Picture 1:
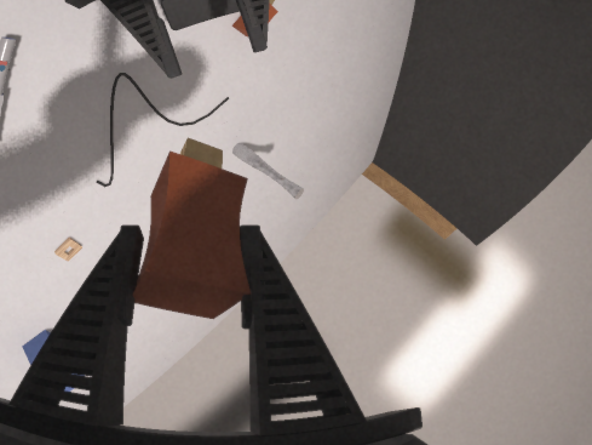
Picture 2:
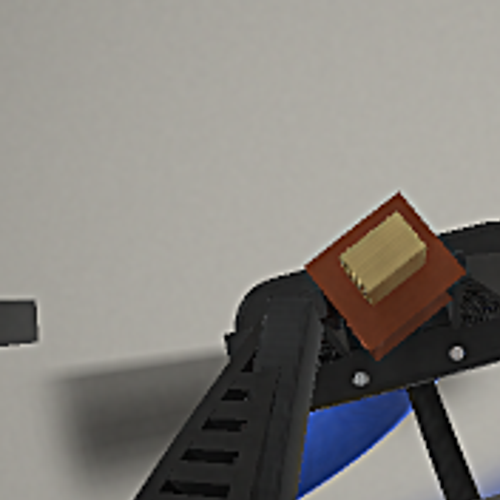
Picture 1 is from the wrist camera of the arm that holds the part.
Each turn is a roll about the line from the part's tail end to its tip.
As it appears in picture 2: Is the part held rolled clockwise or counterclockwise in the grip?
Counterclockwise

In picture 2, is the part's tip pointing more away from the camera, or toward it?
Toward

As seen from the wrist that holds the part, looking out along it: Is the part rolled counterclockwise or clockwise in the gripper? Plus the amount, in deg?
25 deg clockwise
